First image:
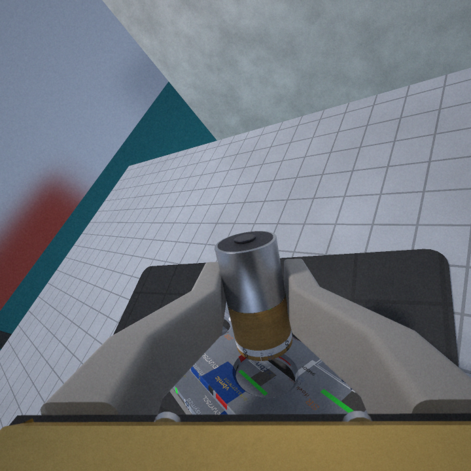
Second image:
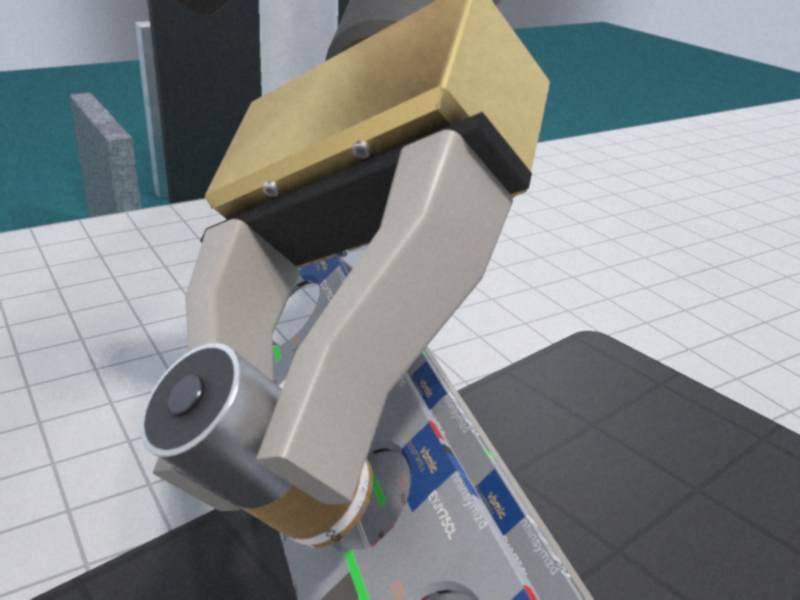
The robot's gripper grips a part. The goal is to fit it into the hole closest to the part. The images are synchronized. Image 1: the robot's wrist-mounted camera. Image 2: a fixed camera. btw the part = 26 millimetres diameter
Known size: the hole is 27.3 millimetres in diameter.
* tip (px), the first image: [264, 341]
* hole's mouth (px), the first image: [265, 370]
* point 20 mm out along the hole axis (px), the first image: [265, 333]
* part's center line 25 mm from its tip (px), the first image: [255, 293]
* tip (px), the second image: [328, 496]
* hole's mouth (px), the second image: [365, 495]
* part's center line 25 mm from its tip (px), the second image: [264, 450]
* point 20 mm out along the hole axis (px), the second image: [310, 462]
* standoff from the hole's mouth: 11.8 mm
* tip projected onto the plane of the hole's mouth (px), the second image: [361, 514]
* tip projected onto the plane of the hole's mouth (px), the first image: [264, 362]
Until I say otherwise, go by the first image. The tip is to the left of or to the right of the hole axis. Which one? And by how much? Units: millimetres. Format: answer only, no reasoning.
0.6 mm left
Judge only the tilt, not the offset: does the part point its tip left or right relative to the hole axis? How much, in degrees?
9.8° right
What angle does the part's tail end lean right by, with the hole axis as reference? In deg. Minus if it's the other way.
-9.8
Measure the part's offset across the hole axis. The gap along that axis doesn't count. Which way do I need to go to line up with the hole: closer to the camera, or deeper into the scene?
Closer to the camera.
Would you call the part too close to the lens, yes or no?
No
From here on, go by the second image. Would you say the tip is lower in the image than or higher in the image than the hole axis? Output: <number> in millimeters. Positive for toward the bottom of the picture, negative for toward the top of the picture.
4.7
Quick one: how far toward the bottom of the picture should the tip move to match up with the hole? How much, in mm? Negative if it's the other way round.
-4.7
